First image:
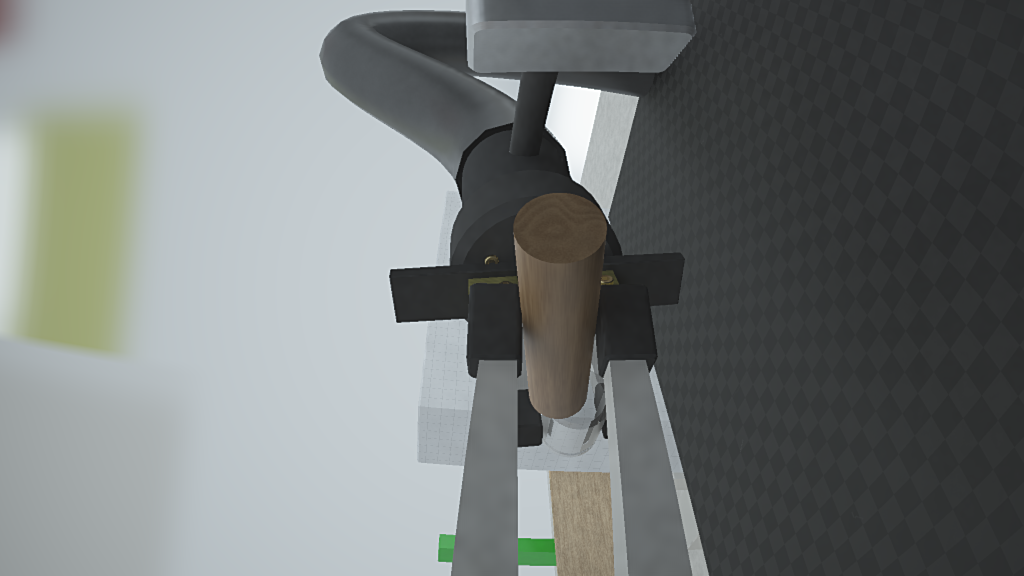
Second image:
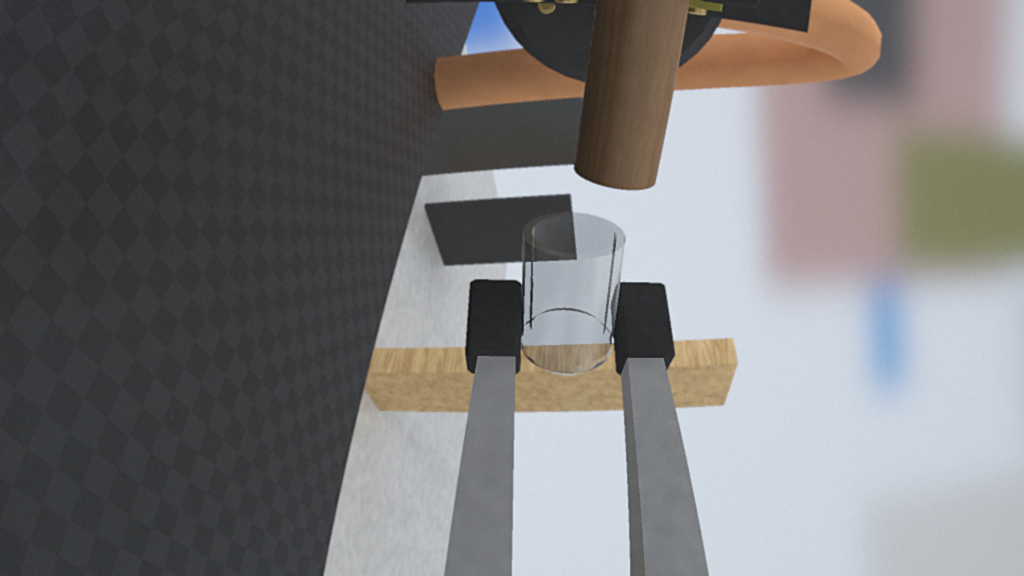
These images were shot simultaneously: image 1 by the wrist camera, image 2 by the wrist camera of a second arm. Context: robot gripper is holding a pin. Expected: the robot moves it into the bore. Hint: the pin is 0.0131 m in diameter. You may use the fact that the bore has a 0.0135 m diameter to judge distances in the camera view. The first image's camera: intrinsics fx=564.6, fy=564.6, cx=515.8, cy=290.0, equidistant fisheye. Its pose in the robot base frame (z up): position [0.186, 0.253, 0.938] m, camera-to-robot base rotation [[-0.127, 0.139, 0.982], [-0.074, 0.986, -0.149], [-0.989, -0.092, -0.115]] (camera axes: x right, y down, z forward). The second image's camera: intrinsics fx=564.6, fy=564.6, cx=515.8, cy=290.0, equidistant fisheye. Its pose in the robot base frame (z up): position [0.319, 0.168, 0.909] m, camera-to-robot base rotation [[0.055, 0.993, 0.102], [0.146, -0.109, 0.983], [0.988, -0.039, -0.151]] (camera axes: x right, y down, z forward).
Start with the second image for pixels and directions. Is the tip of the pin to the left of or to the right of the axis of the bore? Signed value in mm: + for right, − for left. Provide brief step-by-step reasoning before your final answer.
Tip at [614, 173], bore at [574, 233]
Gap along the axis ≈ 9.6 mm
Pushed straight in, it lands at [609, 228]
Its miss has a component of 34.5 px right
Scale that way ≈ 6.19 px/mm
Offset = 34.5 / 6.19 = 5.6 mm
Answer: 5.6
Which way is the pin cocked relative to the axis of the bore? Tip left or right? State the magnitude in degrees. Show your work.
Tip at [614, 173]
20 mm back along its center line: [635, 48]
If it were straight, that would be at [625, 46]
The difference has a component of 10.5 px right
At about 6.91 px/mm, that's 10.5 / 6.91 = 1.5 mm
Its back end leans asin(1.5 / 20) = 4° that way, so its tip points left
Answer: Left, 4 degrees
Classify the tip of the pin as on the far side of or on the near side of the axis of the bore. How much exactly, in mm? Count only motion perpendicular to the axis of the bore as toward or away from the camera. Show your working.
The second image: tip at [614, 173], bore at [574, 233]
The first image: tip at [558, 392], bore at [578, 397]
Let g be the gap along the axis, d the offset away from the second image's camera, and s the offset to the right in the second image
s ≈ 5.6 mm
In the second image it looks 9.8 mm out along the axis: 0.9 g + 0.44 d - 0.02 s = 9.8
In the first image it looks 0.0 mm out along the axis: 0.41 g - 0.88 d - 0.22 s = 0.0
Solving: g = 9.5 mm, d = 3.0 mm
Answer: Far side, 3.0 mm
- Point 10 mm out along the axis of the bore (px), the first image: [583, 380]
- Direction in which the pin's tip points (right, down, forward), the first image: [0.06, 0.56, 0.82]
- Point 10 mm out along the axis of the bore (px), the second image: [578, 174]
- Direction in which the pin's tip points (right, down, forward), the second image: [-0.09, 0.84, 0.54]
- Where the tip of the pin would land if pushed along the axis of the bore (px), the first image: [554, 408]
